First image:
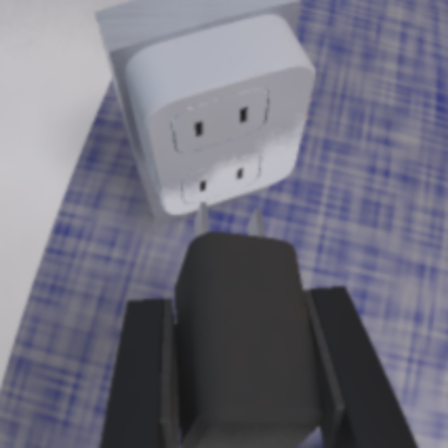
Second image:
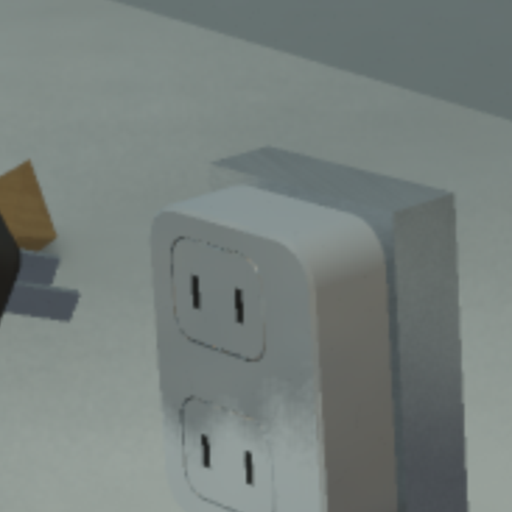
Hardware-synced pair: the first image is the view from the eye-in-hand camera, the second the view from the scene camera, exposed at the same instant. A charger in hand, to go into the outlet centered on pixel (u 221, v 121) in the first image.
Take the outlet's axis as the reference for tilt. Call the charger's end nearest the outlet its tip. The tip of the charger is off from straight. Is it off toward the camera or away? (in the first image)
away
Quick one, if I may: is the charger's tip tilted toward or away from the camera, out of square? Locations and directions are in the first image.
Away
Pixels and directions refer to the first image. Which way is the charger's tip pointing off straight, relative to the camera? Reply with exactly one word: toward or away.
away
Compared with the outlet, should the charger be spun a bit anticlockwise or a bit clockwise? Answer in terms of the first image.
anticlockwise
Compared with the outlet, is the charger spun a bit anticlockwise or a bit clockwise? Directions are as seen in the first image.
clockwise
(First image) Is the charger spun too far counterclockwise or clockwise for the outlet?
Clockwise
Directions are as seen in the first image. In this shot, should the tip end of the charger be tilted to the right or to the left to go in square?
It should be tilted to the left.
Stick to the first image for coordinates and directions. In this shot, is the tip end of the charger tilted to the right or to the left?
It's tilted to the right.
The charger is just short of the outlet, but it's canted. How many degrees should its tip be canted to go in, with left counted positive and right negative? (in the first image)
+12°
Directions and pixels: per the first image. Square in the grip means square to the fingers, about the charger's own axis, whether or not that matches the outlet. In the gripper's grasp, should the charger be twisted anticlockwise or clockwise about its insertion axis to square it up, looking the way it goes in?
Anticlockwise
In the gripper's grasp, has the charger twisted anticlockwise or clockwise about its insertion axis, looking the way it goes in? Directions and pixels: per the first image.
Clockwise
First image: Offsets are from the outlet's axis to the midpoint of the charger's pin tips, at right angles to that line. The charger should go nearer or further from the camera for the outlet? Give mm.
Further, 9 mm.
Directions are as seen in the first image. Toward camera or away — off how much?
9 mm toward the camera.
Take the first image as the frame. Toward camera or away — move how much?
9 mm away from the camera.
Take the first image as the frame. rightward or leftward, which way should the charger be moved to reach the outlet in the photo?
rightward
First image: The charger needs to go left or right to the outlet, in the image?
Right
